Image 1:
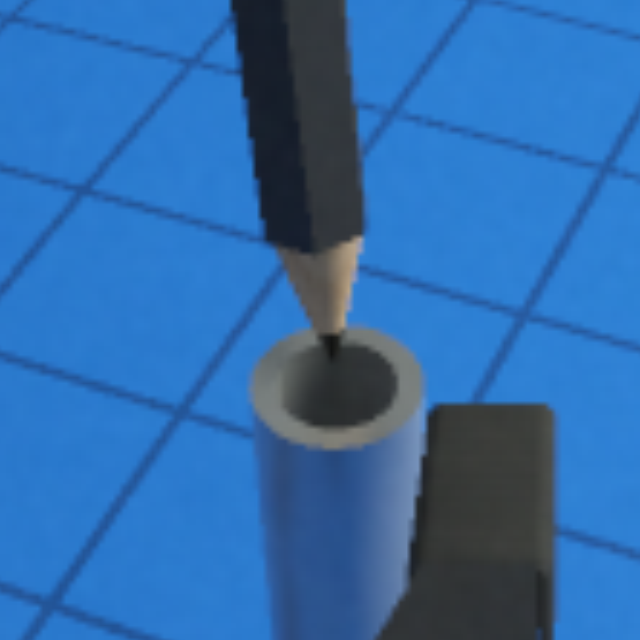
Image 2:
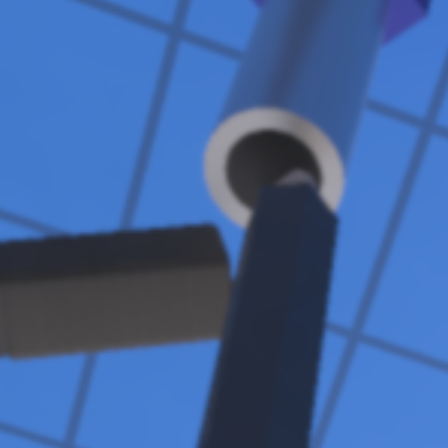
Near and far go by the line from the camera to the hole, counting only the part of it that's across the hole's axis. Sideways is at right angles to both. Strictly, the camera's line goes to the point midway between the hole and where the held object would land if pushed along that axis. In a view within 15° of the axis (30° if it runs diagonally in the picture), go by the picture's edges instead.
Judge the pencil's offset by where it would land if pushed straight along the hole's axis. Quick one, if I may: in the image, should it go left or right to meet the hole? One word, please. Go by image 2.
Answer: left
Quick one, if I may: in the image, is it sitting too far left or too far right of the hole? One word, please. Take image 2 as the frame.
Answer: right
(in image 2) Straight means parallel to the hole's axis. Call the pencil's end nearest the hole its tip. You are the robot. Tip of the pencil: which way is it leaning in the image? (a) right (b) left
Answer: b
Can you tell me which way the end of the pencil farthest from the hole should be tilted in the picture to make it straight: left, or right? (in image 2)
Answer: Left
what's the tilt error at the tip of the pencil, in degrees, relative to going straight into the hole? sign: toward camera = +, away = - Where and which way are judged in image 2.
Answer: -6°
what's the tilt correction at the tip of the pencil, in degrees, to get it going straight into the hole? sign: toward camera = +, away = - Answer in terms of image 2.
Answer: +6°
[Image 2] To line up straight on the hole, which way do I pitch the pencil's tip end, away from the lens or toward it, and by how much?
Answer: Toward the lens, 6°
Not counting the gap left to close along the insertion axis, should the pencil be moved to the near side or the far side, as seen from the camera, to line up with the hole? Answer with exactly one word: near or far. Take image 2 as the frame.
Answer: far
